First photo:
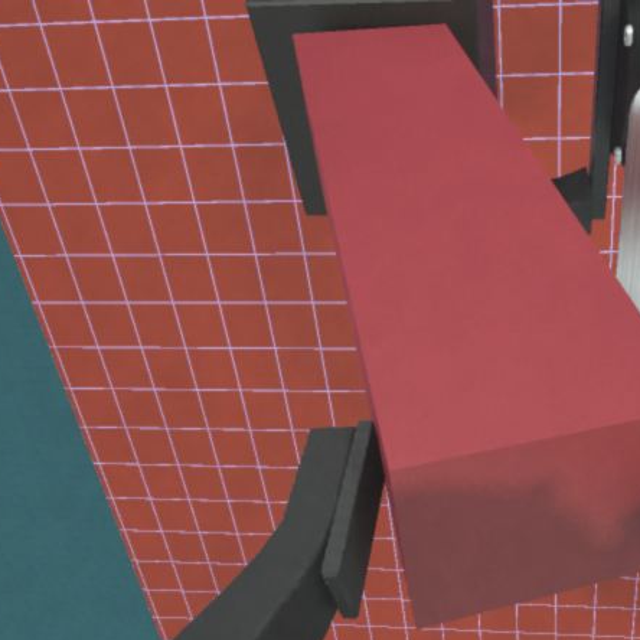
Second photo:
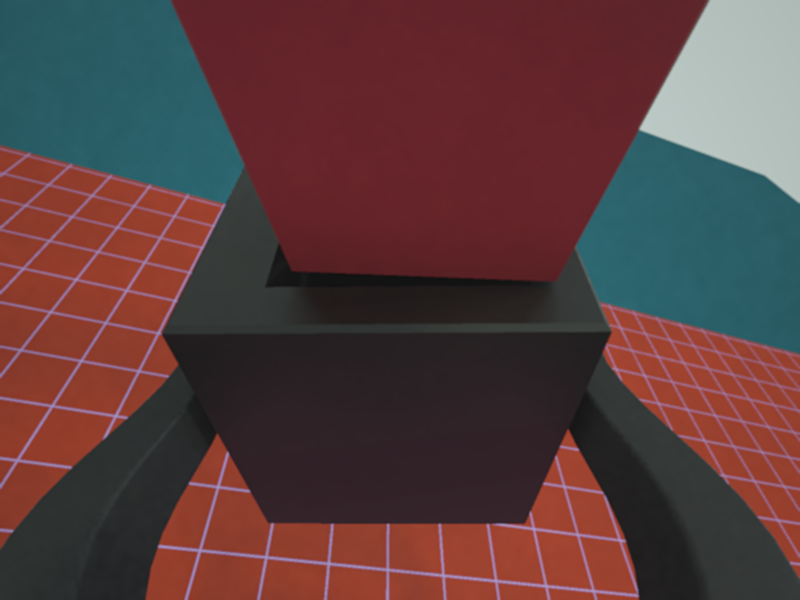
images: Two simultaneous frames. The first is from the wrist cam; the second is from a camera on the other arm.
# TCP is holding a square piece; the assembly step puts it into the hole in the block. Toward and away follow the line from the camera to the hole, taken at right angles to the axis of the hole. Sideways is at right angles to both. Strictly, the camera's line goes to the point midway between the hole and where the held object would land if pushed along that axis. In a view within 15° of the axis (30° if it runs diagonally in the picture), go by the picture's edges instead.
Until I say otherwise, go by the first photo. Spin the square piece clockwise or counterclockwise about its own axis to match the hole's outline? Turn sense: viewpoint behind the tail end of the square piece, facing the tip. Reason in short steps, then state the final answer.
Across its tip, its midline runs from (307, 114) to (448, 101)
Matched to the hole, that would run from (308, 118) to (448, 96)
So it's rolled about 3° clockwise
=> Counterclockwise
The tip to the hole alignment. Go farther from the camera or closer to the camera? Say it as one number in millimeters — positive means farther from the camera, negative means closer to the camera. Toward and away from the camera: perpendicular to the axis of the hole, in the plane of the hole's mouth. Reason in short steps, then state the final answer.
The first photo: tip at (379, 107), hole at (386, 114)
The second photo: tip at (426, 175), hole at (398, 211)
Let g be the gap along the axis, d the offset away from the first photo's camera, and s the offset to the right in the first photo
s ≈ -2.3 mm
In the first photo it looks -0.8 mm out along the axis: 0.43 g + 0.9 d + 0.01 s = -0.8
In the second photo it looks 5.7 mm out along the axis: 0.83 g + 0.28 d - 0.48 s = 5.7
Solving: g = 6.9 mm, d = -4.2 mm
=> 4.2
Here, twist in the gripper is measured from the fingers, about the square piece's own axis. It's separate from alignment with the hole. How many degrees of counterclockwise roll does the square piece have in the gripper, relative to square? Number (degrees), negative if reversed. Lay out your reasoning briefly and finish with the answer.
Across its tip, its midline runs from (307, 114) to (448, 101)
Square in the fingers, that would run from (308, 118) to (448, 96)
So it's rolled about 4° clockwise
=> -4
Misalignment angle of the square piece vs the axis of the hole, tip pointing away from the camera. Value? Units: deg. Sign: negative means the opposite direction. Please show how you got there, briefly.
Tip at (379, 107)
50 mm back along its center line: (414, 196)
If it were straight, that would be at (344, 201)
The difference has a component of 27.8 px closer to the camera
At about 3.86 px/mm, that's 27.8 / 3.86 = 7.2 mm
Its tail end leans asin(7.2 / 50) = 8° that way, so its tip points farther from the camera
=> 8
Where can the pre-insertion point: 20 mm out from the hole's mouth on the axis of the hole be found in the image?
(374, 146)
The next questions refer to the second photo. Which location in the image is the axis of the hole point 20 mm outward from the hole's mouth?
(396, 95)
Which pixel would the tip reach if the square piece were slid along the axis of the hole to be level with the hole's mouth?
(425, 210)
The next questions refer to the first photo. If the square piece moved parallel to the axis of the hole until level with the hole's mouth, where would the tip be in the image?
(383, 97)
